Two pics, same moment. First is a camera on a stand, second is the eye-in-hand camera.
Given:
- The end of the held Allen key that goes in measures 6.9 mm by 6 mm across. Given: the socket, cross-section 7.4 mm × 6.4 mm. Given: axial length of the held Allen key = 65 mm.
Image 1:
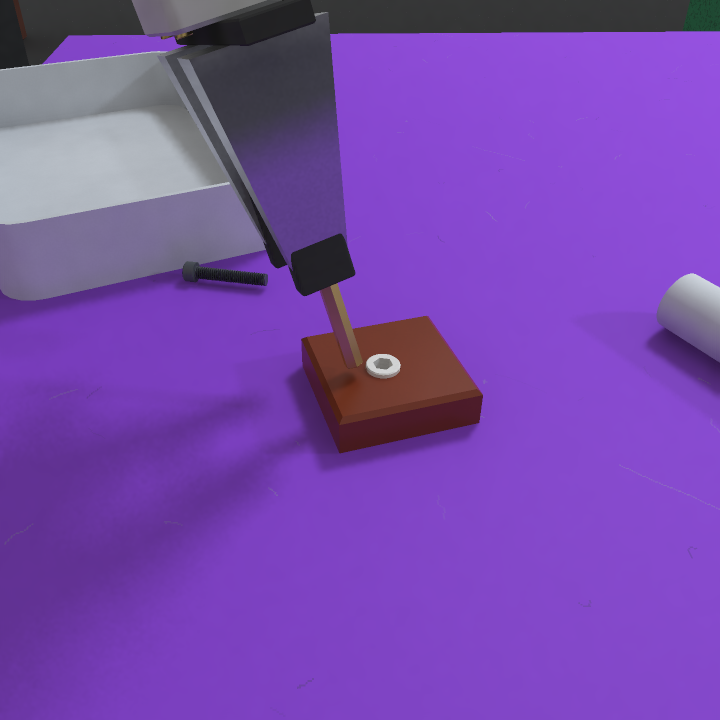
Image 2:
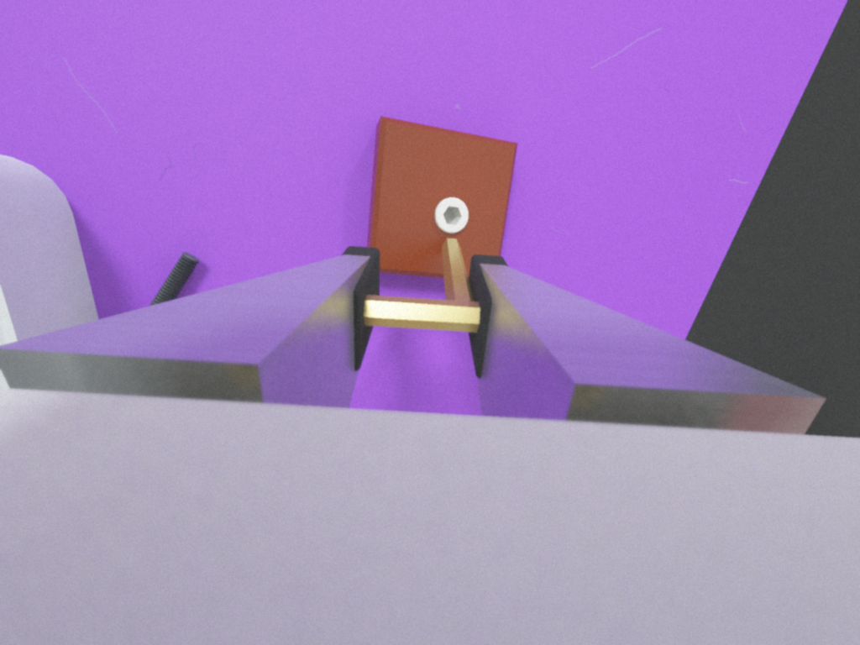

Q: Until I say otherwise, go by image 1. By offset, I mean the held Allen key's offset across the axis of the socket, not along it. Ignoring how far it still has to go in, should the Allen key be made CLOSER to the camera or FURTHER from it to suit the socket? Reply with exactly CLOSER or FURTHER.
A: FURTHER
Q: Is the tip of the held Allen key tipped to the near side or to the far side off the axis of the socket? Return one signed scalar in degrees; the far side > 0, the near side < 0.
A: -8
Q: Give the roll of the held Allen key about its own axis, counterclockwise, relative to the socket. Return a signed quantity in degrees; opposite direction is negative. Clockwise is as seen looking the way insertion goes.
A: 4
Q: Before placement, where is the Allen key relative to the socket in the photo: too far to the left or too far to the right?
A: It's too far to the left.
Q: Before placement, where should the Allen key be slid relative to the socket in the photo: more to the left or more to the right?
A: It should be slid more to the right.
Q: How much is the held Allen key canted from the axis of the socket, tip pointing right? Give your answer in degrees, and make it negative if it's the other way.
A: 17
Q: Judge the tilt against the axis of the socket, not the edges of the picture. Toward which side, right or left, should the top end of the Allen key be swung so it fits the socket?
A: right
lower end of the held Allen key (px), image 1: [354, 364]
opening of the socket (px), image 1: [383, 363]
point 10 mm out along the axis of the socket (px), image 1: [383, 341]
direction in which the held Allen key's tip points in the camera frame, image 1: [0.28, 0.84, 0.46]
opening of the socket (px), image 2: [452, 215]
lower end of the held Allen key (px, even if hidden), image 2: [450, 246]
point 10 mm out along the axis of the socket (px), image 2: [461, 214]
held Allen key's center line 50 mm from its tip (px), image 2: [459, 296]
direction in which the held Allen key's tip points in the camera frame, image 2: [0.01, -0.43, 0.90]
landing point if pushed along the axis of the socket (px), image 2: [449, 246]
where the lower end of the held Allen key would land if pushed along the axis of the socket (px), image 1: [354, 369]
